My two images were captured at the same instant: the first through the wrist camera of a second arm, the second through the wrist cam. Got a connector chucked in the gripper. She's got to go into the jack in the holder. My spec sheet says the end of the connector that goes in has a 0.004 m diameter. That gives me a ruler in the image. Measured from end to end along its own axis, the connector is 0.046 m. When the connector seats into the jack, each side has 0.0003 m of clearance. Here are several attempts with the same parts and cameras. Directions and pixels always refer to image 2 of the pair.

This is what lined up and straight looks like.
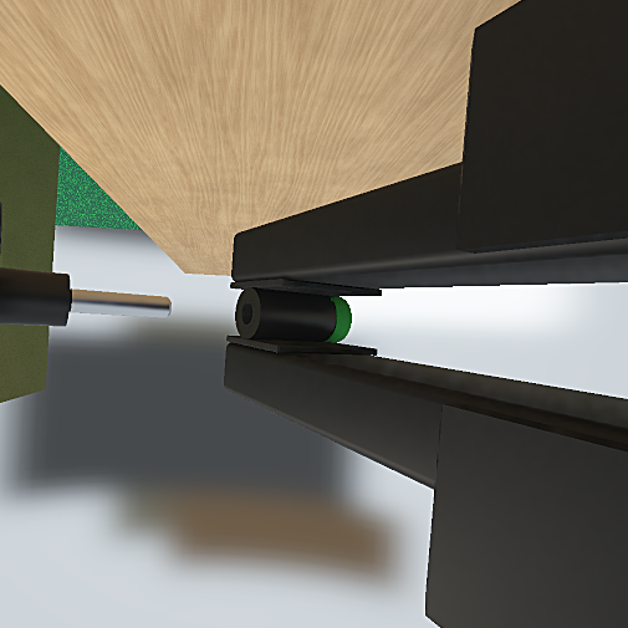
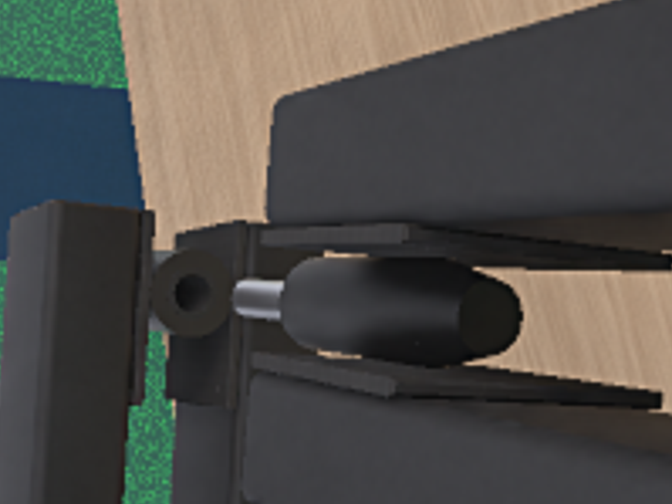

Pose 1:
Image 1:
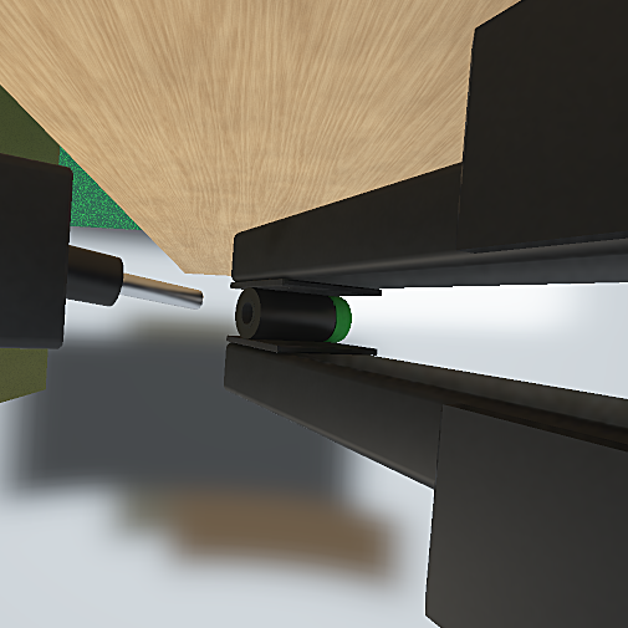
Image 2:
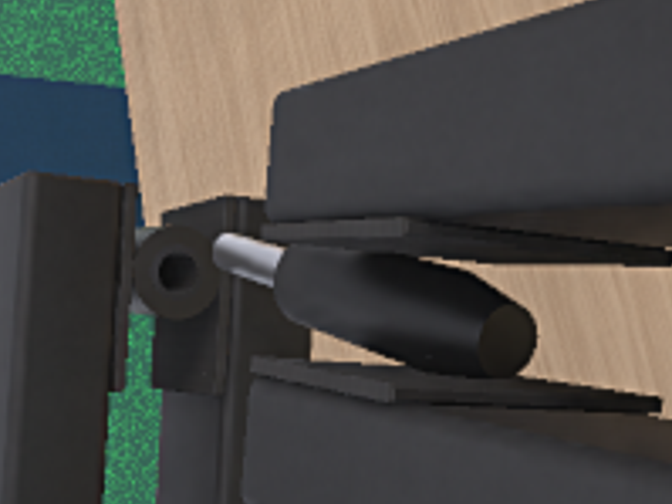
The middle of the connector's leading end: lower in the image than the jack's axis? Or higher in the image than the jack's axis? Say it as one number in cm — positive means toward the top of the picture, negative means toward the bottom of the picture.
+0.24

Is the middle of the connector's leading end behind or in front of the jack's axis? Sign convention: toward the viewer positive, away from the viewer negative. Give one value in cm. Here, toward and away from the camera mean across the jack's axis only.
-0.20
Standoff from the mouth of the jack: 0.96 cm

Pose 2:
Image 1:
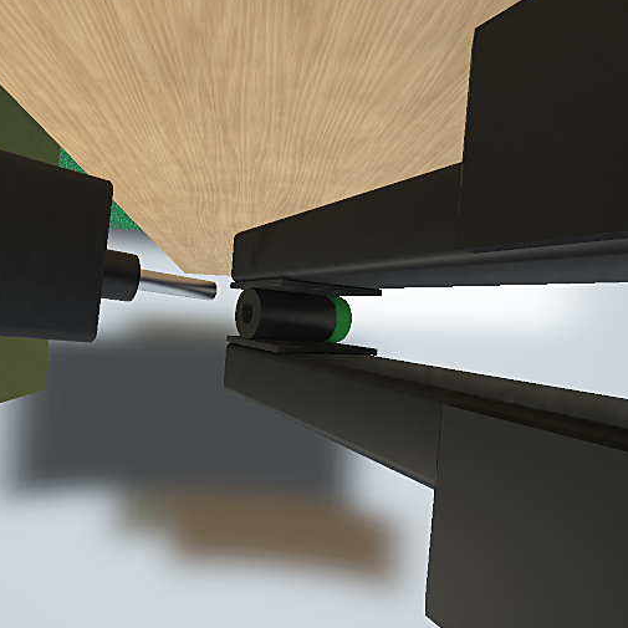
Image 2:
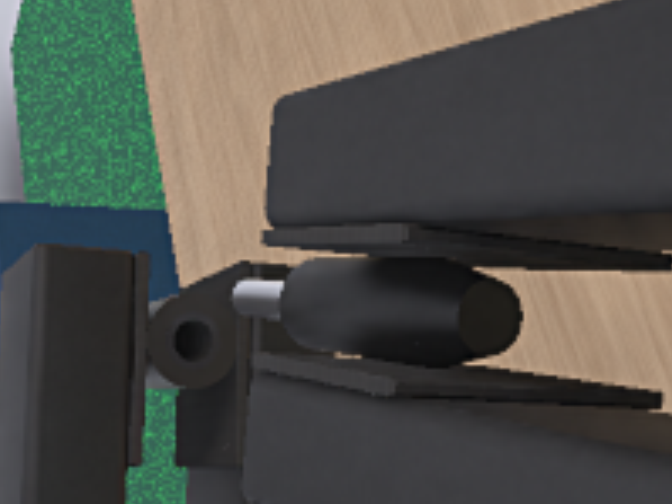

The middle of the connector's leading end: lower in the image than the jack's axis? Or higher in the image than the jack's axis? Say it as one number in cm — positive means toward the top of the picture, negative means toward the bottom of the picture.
+0.36

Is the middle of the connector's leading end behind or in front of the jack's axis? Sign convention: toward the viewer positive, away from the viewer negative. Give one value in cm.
-0.50
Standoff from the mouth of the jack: 0.56 cm
